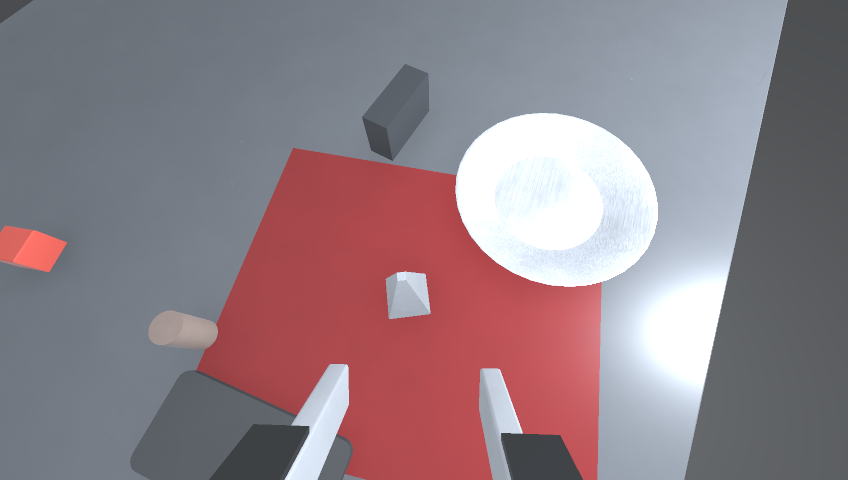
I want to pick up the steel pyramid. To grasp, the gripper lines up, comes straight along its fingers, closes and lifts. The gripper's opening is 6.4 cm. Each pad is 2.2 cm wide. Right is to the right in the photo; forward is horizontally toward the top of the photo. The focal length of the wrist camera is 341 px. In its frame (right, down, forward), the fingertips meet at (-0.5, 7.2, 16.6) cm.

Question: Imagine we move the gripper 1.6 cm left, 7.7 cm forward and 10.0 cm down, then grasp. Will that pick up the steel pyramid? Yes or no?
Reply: Yes

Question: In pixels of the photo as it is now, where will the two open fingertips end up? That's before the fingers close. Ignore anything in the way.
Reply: (364, 285) and (440, 287)

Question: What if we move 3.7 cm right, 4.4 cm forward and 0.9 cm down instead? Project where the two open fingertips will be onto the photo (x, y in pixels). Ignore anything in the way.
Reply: (424, 299) and (538, 302)

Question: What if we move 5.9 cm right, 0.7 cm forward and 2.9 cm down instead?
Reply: (464, 371) and (577, 375)
